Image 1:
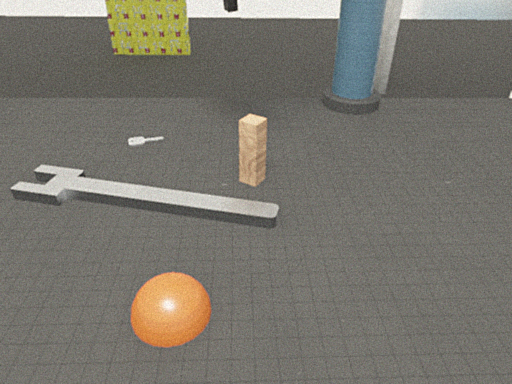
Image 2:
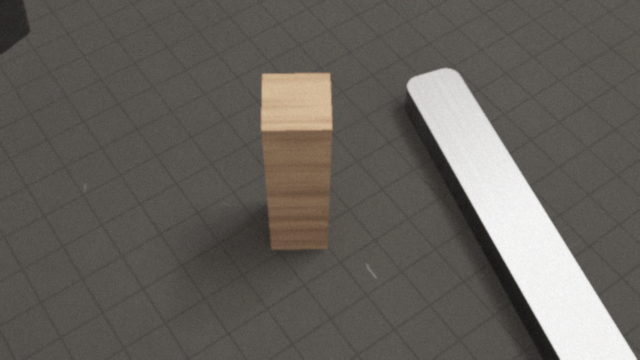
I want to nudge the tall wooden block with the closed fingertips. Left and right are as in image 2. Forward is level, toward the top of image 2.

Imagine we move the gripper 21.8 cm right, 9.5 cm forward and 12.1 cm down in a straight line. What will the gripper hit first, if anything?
Nothing
